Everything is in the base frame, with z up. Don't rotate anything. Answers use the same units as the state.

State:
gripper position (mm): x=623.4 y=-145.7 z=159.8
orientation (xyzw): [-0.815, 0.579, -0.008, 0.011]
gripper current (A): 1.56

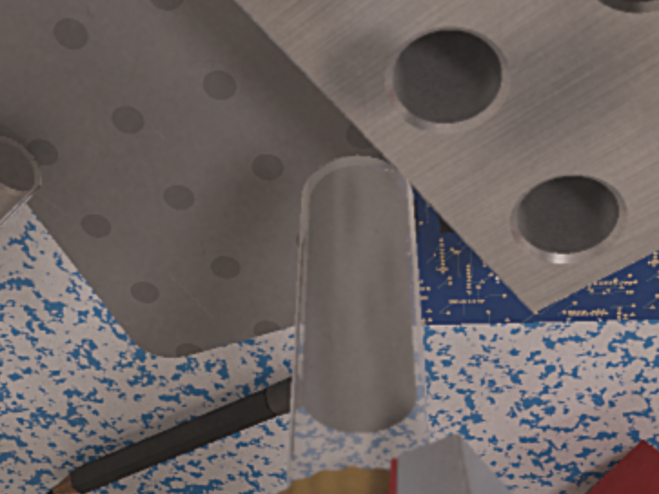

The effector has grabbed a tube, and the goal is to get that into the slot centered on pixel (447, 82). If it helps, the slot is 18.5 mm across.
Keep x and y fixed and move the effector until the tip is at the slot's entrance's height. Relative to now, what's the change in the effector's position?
x=0.0 y=0.0 z=-19.0
